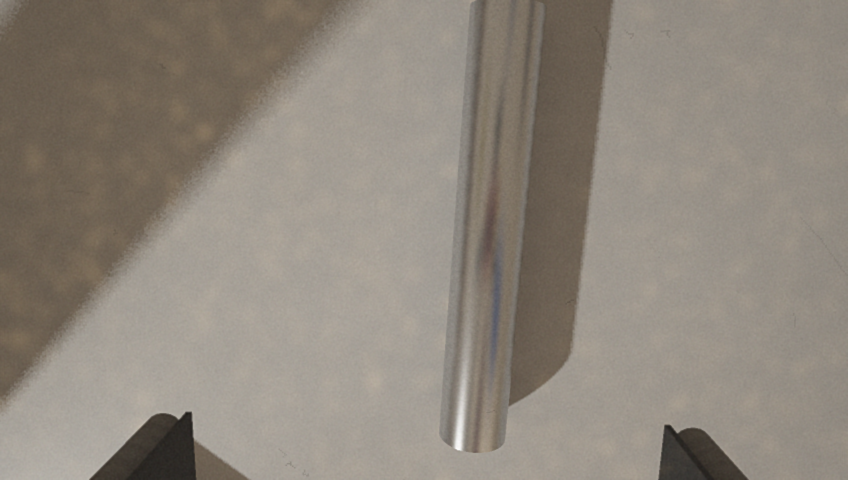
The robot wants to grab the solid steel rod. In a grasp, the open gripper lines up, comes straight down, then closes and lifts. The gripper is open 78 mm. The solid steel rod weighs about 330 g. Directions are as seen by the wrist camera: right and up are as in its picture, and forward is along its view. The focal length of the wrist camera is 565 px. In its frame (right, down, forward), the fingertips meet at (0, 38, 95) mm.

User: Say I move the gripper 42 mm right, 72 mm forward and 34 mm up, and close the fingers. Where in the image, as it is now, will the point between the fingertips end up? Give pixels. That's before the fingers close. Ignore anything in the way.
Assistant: (568, 253)

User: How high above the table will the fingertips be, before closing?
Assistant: 9 mm

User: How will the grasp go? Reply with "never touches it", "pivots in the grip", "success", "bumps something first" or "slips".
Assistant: success

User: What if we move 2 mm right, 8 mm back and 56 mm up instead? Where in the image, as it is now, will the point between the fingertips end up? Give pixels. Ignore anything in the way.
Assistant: (440, 123)
